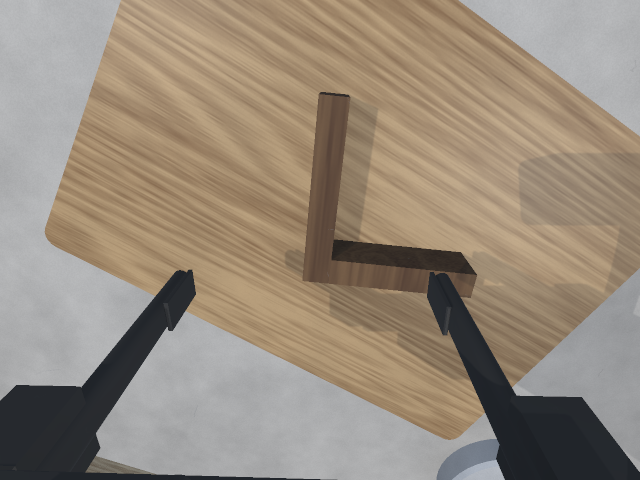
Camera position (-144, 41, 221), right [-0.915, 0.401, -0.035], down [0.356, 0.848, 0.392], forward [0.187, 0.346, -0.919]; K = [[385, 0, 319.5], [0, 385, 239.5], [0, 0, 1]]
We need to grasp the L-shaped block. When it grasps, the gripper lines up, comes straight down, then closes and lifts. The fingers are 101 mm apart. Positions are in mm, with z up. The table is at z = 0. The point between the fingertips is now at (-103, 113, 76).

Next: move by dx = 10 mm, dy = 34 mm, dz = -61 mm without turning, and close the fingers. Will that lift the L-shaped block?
No.
